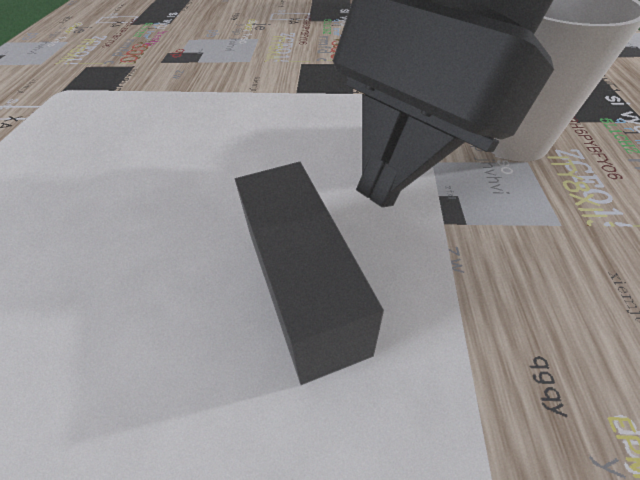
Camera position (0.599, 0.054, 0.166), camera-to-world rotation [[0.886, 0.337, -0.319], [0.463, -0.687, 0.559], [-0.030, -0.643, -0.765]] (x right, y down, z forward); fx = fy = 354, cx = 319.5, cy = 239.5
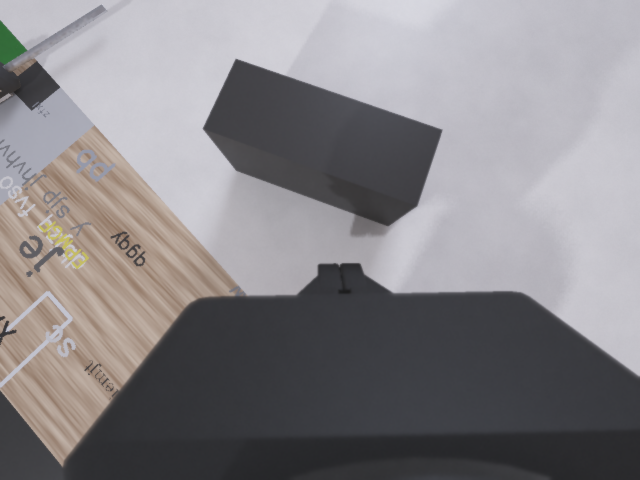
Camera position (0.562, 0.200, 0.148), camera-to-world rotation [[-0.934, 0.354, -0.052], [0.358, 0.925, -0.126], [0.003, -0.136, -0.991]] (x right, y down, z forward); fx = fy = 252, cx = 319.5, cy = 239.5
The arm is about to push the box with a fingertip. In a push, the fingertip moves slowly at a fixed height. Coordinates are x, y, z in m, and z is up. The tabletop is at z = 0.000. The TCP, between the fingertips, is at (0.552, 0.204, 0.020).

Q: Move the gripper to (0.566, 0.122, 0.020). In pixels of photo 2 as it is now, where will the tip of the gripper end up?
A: (260, 140)

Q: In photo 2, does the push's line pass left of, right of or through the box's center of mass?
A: Left of it

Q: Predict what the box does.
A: It slides, and turns clockwise by about 20° (seen from above).

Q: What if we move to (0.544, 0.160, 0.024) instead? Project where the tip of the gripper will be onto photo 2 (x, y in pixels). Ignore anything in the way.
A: (324, 189)
